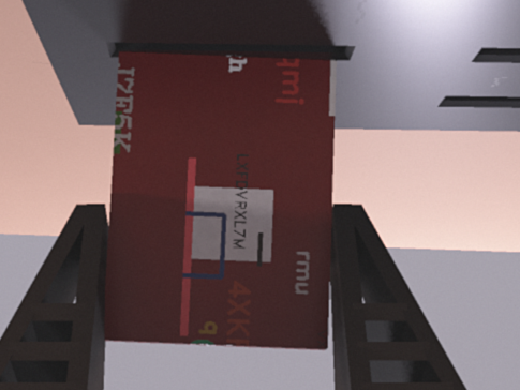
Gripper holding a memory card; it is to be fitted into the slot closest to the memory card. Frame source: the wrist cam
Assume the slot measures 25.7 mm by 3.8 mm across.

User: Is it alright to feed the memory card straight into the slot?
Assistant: Yes. It's lined up and straight, so guide it straight in.
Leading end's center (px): (227, 57)
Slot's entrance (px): (230, 51)
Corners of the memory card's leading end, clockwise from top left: (119, 49), (336, 59), (334, 64), (120, 55)
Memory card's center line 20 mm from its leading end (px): (219, 235)
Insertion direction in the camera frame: [0.01, -0.99, 0.14]
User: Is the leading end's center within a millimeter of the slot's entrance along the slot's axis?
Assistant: Yes
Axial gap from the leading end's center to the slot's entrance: 0.5 mm
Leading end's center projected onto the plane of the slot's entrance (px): (227, 52)
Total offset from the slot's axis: 0.6 mm
